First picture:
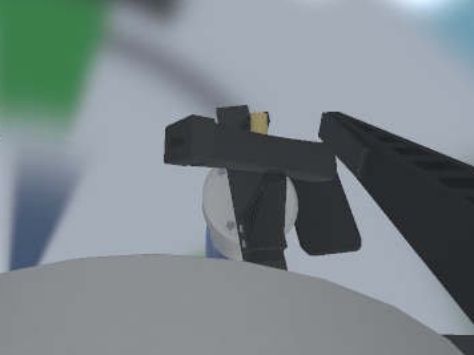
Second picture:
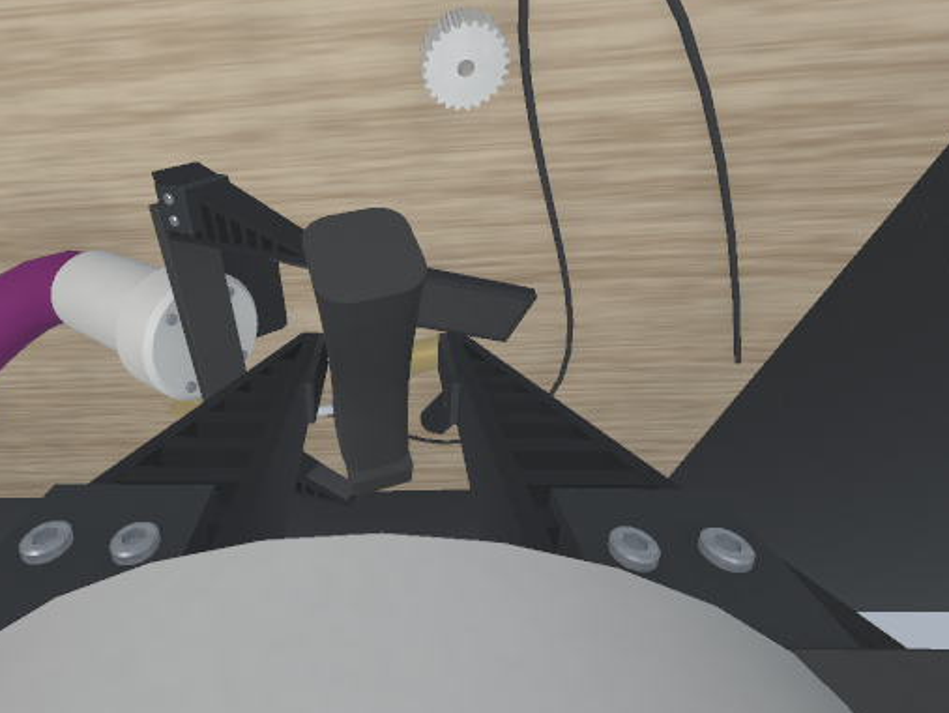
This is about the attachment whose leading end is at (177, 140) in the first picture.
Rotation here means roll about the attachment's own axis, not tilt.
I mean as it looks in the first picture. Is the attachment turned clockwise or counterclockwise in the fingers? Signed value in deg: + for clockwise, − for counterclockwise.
15.6
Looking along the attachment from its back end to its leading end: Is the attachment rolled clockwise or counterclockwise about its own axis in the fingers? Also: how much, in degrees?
15.6° counterclockwise
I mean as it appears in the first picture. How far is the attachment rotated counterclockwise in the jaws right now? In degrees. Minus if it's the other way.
-15.6
